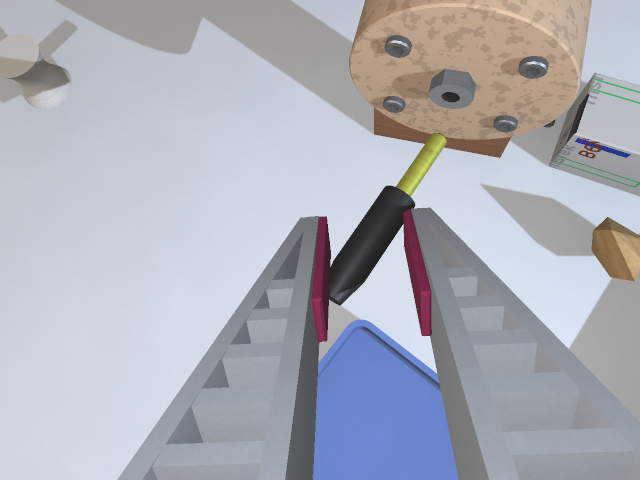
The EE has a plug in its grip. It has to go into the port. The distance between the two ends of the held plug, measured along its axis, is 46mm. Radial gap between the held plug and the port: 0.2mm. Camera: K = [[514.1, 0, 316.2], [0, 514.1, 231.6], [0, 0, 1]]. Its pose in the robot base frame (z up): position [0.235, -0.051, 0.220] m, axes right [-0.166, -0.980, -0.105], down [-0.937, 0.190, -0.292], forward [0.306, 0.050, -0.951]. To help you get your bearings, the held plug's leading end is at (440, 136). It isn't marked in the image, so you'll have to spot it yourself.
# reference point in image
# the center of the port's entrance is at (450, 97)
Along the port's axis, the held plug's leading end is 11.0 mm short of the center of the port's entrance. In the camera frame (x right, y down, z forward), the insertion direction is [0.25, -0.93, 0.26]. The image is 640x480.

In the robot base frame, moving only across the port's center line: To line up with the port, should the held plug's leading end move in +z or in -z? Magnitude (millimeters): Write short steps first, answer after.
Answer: Move right ≈ 0.3 mm, along [-0.41, -0.91, 0.02]
Move away from the camera ≈ 0.5 mm, along [-0.01, -0.02, -1.00]
z: 0.3 × 0.02 + 0.5 × -1.0 = -0.5 mm
So: -z, 0.5 mm

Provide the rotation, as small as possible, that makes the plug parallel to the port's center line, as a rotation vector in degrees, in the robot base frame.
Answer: [-1, -3, 19]

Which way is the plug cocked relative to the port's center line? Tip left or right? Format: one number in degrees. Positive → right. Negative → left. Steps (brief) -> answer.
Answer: Tip at (440, 136)
30 mm back along its center line: (370, 239)
If it were straight, that would be at (413, 259)
The difference has a component of 46.2 px left
At about 4.66 px/mm, that's 46.2 / 4.66 = 9.9 mm
Its tail end leans asin(9.9 / 30) = 19° that way, so its tip points right
So: 19

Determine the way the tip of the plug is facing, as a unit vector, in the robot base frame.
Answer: [0.72, -0.69, -0.06]

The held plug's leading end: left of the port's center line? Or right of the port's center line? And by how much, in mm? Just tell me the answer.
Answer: Left, 0.3 mm

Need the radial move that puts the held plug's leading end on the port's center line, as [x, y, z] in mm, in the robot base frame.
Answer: [-0.1, -0.3, -0.5]

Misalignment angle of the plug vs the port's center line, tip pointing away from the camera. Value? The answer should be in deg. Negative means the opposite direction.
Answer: 4

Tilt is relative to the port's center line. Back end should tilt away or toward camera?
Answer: away
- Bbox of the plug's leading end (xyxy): [435, 132, 445, 141]
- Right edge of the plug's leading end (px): (445, 139)
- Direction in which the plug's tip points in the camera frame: [0.57, -0.79, 0.24]
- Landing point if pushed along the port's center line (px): (449, 95)
